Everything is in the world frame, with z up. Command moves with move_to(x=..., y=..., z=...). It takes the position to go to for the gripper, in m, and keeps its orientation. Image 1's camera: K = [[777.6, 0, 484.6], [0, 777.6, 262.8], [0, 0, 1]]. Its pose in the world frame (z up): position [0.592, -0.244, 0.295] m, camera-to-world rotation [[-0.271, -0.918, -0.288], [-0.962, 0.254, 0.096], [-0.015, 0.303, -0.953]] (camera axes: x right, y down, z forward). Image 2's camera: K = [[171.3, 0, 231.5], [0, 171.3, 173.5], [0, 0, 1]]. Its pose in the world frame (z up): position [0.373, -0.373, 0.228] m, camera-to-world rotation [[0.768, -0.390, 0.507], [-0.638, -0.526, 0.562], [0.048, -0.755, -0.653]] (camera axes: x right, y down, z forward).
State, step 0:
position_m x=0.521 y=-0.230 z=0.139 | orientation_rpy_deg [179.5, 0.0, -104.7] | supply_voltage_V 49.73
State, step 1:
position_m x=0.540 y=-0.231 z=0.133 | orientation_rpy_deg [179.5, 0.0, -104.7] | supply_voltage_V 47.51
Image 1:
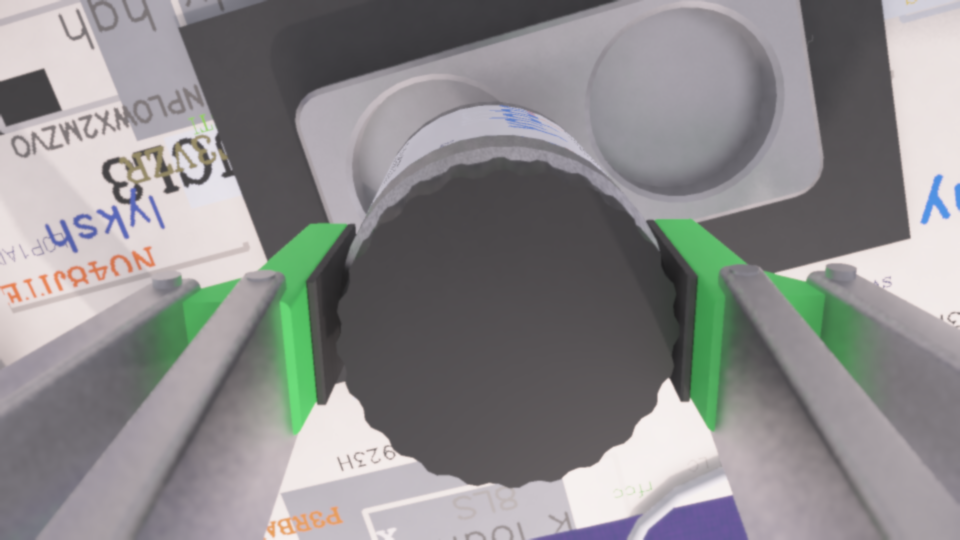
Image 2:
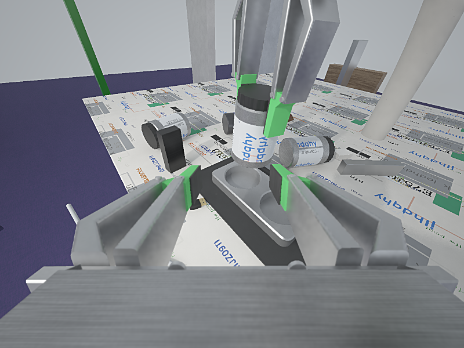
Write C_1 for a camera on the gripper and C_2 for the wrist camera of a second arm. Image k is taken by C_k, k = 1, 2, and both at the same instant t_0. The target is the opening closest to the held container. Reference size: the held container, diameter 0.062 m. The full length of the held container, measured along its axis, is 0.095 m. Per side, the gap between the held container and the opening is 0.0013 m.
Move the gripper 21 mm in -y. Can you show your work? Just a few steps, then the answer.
Now at x=0.540 y=-0.231 z=0.133
Move by x=0.000 y=-0.021 z=0.000
x: 0.540 + 0.000 = 0.540
y: -0.231 - 0.021 = -0.252
z: 0.133 + 0.000 = 0.133
So: move_to(x=0.540, y=-0.252, z=0.133)

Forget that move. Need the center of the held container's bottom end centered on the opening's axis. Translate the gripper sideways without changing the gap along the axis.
move_to(x=0.545, y=-0.214, z=0.133)
